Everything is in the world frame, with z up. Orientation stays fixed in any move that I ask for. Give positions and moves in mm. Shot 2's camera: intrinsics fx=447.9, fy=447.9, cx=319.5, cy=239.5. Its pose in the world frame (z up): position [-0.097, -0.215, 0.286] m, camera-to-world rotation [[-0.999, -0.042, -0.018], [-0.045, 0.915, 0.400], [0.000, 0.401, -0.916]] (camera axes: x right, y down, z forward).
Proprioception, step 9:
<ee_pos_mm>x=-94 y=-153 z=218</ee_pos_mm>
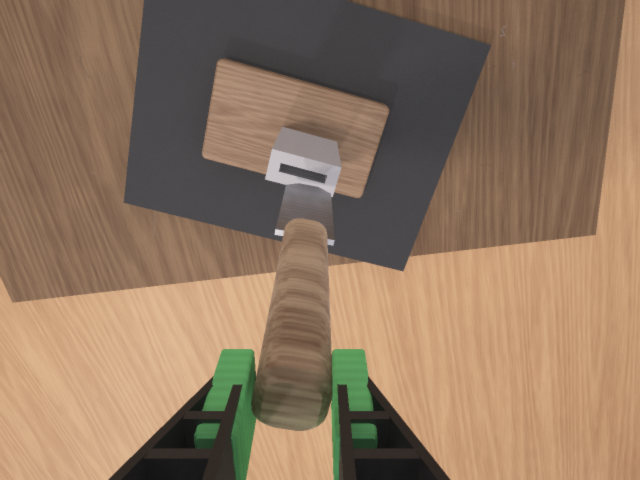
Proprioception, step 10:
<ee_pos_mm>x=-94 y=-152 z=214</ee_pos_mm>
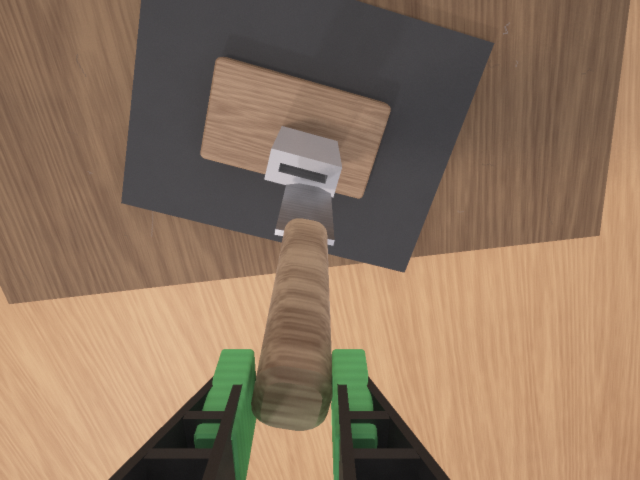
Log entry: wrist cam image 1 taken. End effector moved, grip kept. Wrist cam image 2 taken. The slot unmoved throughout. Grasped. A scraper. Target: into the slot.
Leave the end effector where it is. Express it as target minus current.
x=0 y=0 z=0
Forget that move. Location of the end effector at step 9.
x=-94 y=-153 z=218
